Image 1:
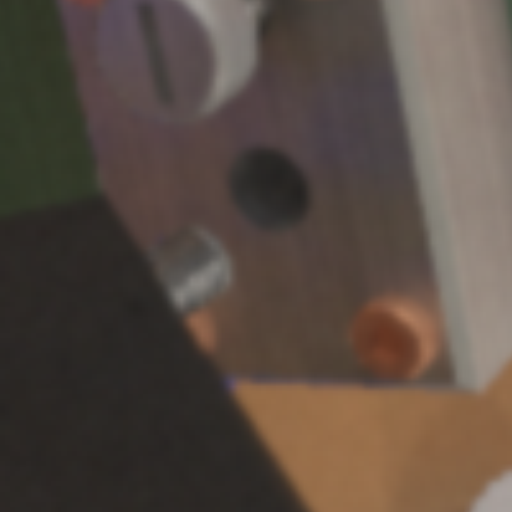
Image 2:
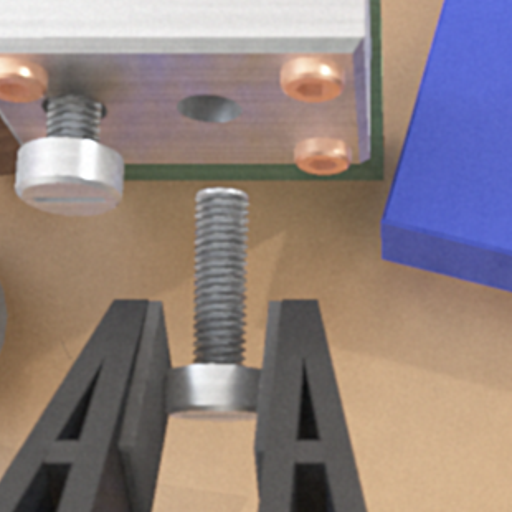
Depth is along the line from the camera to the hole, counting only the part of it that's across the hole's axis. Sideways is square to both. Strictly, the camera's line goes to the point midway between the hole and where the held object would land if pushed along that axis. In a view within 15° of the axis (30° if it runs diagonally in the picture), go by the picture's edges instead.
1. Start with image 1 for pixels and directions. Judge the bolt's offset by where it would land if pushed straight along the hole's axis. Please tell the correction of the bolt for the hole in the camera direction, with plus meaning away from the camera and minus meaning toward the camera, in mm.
-1.6 mm
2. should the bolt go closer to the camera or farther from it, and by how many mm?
closer to the camera, 1.6 mm
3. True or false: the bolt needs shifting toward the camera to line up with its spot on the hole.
True
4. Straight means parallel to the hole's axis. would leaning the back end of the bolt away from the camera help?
no
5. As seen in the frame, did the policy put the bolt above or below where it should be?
Below
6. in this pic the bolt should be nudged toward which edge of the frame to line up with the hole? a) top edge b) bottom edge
a
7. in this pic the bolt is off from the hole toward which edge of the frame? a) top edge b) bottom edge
b
